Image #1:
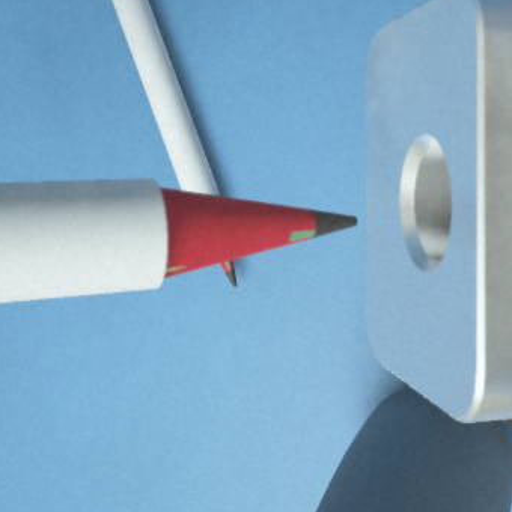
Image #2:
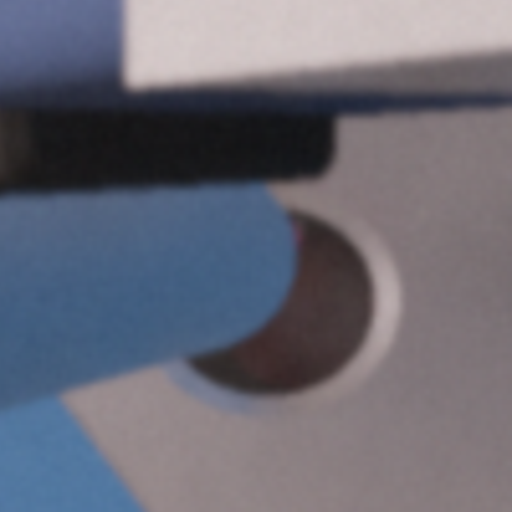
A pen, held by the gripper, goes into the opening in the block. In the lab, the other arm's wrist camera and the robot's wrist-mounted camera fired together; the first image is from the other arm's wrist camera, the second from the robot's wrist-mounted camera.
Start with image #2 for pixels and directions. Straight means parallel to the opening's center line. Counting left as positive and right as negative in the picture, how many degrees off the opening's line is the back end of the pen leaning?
10°
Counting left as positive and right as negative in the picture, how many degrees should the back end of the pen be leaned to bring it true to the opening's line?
-10°
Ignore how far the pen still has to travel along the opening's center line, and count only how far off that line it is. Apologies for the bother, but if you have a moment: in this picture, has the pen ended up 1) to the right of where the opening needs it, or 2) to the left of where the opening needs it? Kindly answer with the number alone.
1
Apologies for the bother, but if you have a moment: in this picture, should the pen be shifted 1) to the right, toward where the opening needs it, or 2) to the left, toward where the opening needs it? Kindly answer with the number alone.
2
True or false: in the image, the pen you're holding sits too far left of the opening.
False
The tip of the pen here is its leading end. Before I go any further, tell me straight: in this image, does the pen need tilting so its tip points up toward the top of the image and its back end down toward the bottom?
No
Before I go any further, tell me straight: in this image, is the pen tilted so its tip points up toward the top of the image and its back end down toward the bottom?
Yes
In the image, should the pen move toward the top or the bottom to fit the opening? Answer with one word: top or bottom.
bottom
